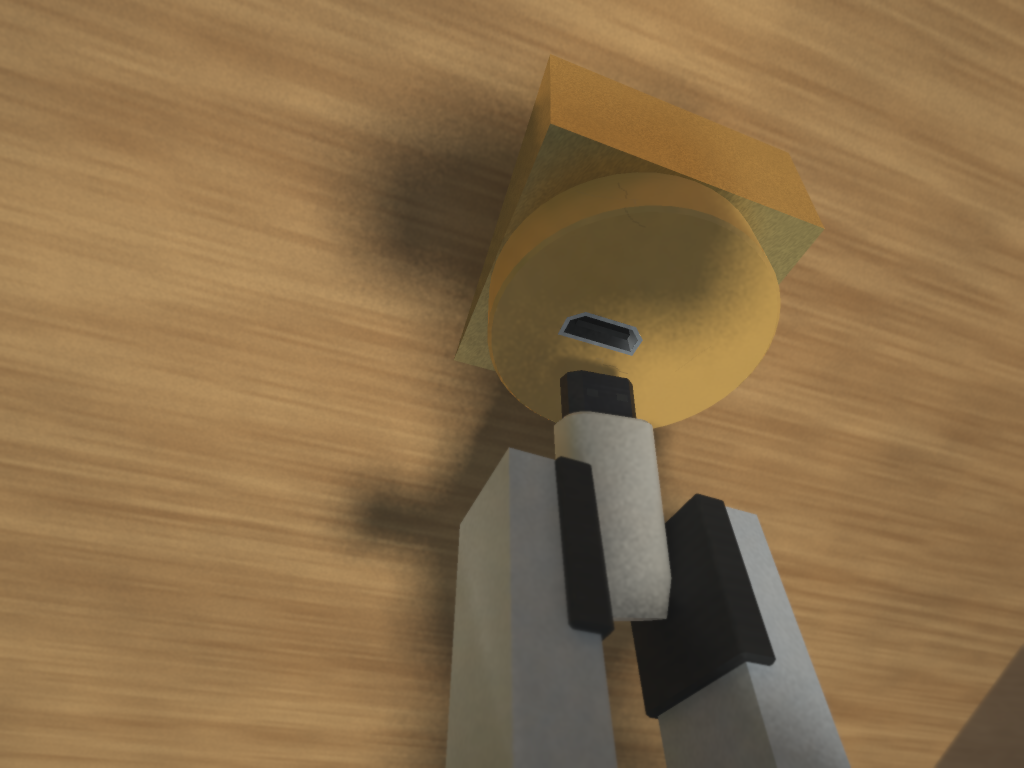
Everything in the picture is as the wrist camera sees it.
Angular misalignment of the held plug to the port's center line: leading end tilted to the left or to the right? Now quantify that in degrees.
right, 4 deg
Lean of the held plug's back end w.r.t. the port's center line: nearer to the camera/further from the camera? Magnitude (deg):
further, 21 deg
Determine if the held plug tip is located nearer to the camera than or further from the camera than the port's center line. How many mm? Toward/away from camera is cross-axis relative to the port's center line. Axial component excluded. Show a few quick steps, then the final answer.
Leading end at [599, 378], port at [603, 332]
Gap along the axis ≈ 10.5 mm
Pushed straight in, it lands at [593, 341]
Its miss has a component of 7.3 px further from the camera
Scale that way ≈ 3.89 px/mm
Offset = 7.3 / 3.89 = 1.9 mm
=> further, 1.9 mm
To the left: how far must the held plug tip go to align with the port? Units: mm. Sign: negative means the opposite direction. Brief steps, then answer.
Leading end at [599, 378], port at [603, 332]
Gap along the axis ≈ 10.5 mm
Pushed straight in, it lands at [593, 341]
Its miss has a component of 11.3 px to the left
Scale that way ≈ 5.17 px/mm
Offset = 11.3 / 5.17 = 2.2 mm
=> -2.2
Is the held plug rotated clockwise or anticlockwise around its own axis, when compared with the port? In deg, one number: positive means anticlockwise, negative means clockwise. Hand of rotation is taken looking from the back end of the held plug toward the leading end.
-3
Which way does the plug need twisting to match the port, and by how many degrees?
Counterclockwise, 3°
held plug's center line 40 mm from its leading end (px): [619, 609]
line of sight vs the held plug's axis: 65 deg
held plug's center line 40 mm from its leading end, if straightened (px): [630, 580]
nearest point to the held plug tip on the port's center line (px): [609, 369]
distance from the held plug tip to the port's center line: 2.9 mm
